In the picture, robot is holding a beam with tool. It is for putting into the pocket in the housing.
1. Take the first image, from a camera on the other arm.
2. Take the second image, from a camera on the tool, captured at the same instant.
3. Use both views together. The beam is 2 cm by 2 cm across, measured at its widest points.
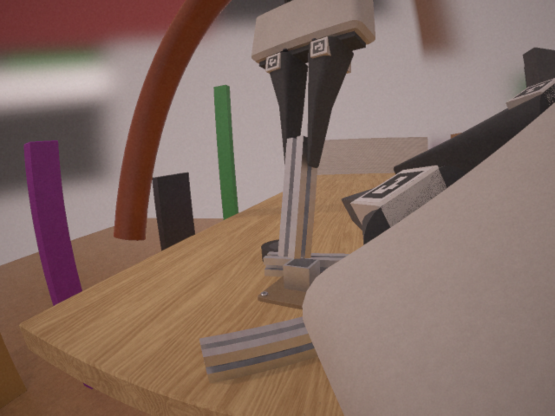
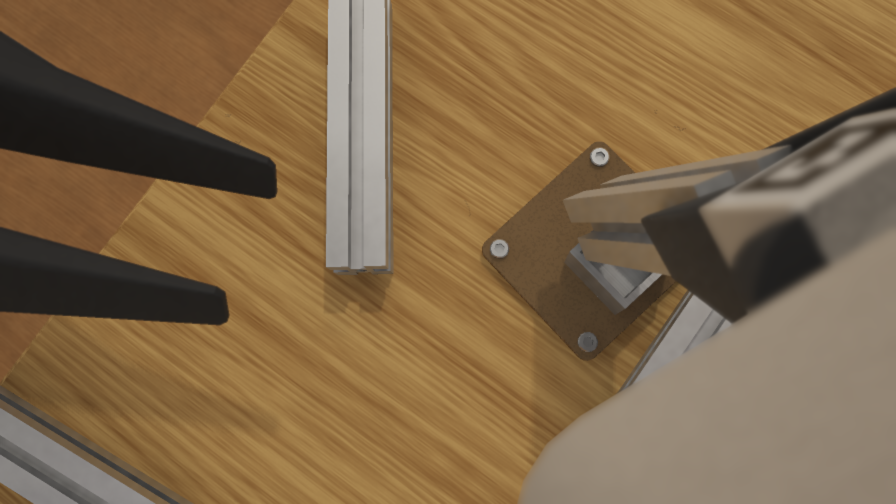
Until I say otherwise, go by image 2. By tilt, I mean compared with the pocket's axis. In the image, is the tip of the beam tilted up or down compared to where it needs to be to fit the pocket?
up

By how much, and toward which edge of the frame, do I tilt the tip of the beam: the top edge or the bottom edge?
12° toward the bottom edge

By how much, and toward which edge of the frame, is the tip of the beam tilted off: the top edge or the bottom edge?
12° toward the top edge

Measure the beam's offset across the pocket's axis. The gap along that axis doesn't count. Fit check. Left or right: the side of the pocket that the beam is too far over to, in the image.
Left

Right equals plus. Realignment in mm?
7.8 mm

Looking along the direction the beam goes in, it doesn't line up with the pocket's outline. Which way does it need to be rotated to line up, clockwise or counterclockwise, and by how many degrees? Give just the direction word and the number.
counterclockwise 20

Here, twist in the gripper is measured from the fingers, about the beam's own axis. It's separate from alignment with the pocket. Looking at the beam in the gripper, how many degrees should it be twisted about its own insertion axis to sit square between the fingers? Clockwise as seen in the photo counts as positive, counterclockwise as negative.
-8°

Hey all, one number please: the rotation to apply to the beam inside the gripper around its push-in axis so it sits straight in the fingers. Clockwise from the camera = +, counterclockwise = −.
-8°

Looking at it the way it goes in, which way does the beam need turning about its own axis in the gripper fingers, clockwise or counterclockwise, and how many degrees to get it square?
8° counterclockwise

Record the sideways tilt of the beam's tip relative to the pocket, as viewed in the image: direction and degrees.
Left, 9°

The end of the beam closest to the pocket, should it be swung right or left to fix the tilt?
It should be swung right.

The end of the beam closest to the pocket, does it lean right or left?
It leans left.

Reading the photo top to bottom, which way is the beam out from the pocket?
Toward the top

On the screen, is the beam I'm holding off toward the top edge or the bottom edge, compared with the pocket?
top

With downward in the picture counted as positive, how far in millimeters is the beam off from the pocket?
-9.7 mm
